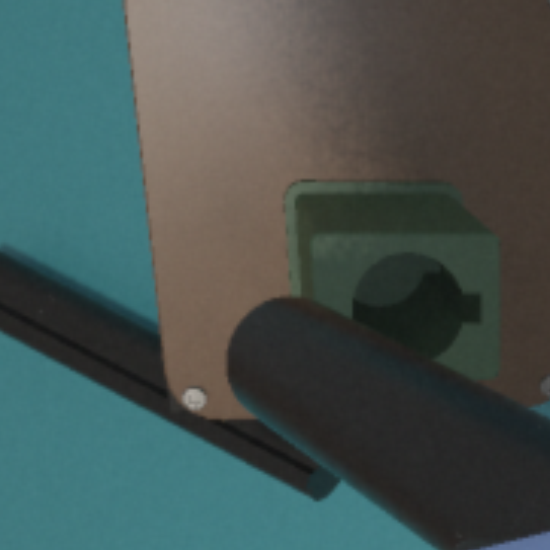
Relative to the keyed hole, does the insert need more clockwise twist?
Yes.

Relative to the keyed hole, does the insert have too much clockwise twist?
No.

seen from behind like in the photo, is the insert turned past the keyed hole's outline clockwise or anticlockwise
anticlockwise

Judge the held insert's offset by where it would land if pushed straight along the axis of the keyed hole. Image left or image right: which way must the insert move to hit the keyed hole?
Image right

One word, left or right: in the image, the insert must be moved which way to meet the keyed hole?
right

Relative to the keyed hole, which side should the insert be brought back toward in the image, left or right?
Right

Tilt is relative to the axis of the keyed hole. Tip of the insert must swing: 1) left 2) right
2
